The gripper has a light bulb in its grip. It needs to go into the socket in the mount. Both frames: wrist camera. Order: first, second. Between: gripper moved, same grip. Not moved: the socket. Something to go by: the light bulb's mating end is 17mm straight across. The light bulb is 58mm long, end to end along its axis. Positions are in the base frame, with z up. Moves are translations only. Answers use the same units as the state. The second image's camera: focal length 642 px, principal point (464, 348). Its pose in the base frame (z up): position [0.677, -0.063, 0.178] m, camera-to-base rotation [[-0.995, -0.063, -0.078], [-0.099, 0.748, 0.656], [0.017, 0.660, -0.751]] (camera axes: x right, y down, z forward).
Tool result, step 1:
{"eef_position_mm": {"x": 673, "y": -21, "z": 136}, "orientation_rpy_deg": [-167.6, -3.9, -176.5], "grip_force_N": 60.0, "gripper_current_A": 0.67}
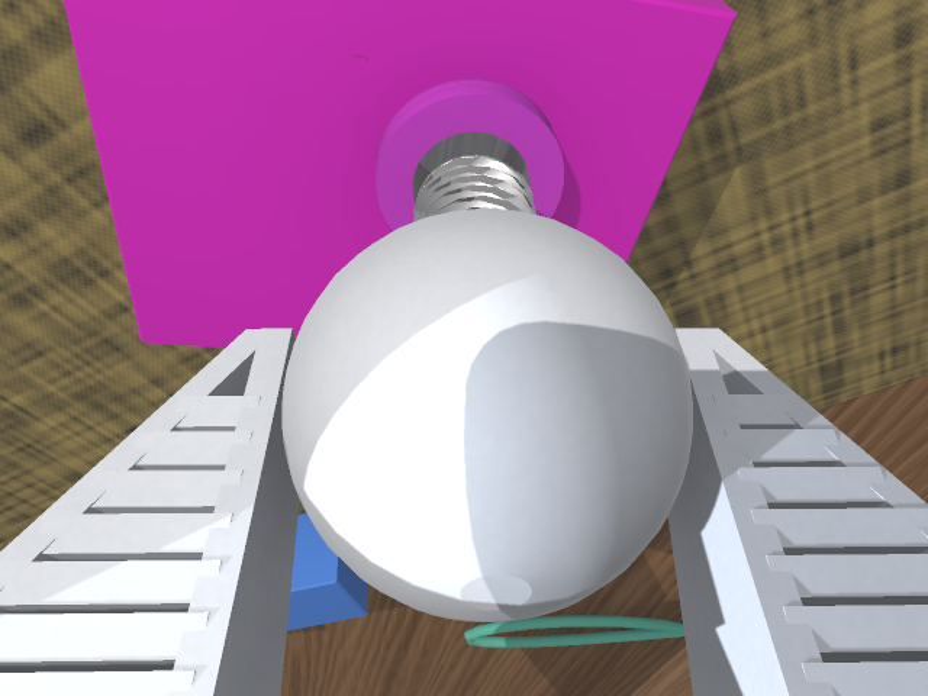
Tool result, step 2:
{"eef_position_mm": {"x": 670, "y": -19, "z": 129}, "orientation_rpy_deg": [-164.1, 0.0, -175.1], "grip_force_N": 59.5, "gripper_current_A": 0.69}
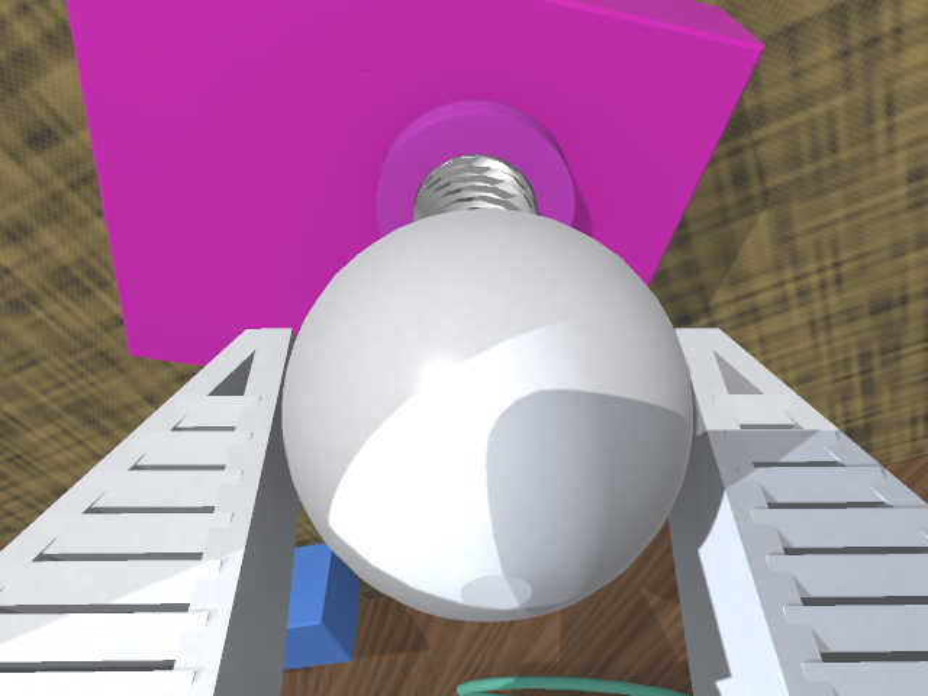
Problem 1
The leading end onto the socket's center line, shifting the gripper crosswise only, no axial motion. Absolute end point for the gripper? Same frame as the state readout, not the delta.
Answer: {"x": 670, "y": -18, "z": 129}

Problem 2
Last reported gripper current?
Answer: 0.69 A
